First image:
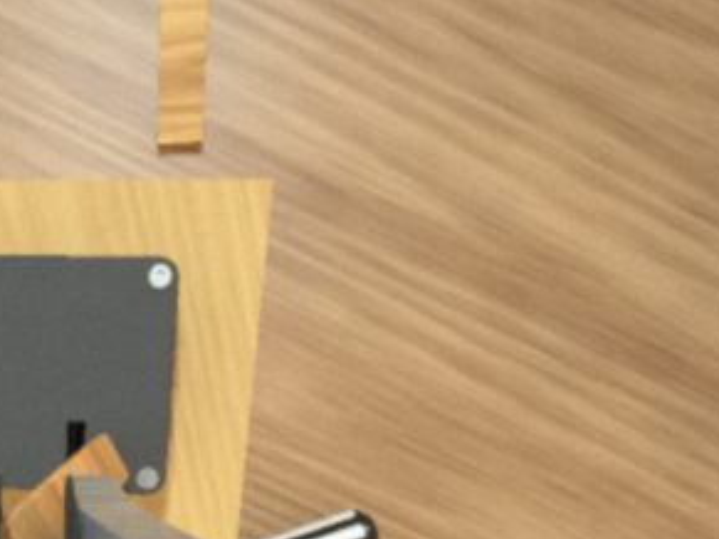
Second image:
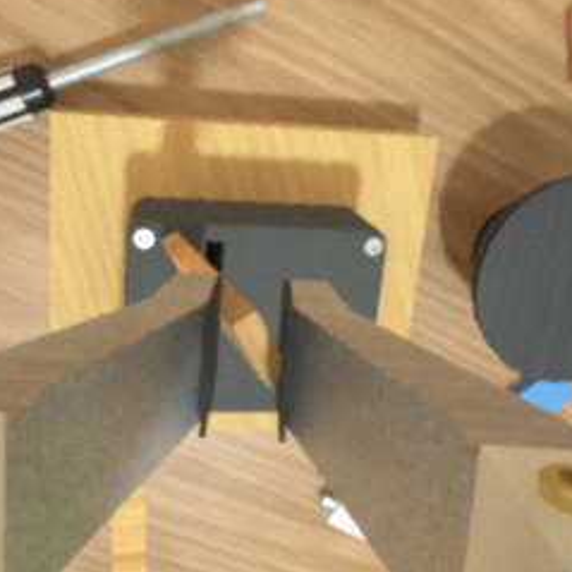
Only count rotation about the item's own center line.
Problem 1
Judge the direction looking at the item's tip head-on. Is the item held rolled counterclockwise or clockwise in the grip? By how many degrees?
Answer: Clockwise, 32°
